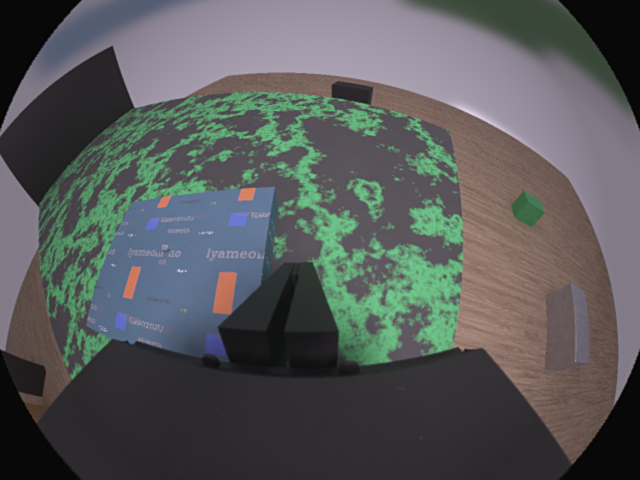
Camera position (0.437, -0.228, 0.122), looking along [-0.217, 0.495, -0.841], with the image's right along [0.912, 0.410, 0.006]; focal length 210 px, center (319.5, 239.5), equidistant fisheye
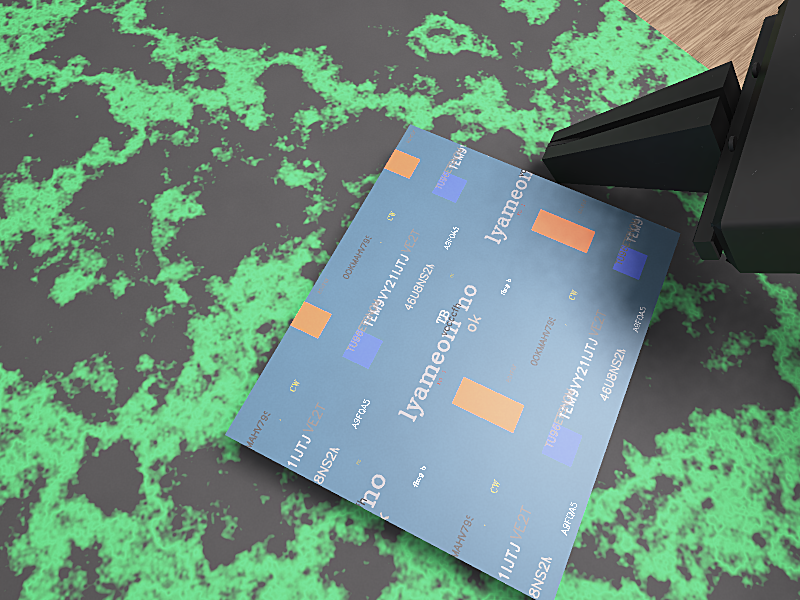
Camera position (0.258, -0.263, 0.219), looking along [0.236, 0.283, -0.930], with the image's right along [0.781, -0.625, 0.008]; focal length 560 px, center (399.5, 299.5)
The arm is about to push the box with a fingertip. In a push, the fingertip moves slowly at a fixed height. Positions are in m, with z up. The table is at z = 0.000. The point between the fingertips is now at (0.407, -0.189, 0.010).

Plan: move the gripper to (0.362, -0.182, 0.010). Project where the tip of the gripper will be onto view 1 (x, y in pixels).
(243, 237)

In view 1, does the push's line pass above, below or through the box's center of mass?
Above it

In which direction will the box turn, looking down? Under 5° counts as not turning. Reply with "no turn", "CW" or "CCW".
CCW

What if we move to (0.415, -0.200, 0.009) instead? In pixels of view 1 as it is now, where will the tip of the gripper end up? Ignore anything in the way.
(303, 297)

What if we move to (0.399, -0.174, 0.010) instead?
(297, 248)
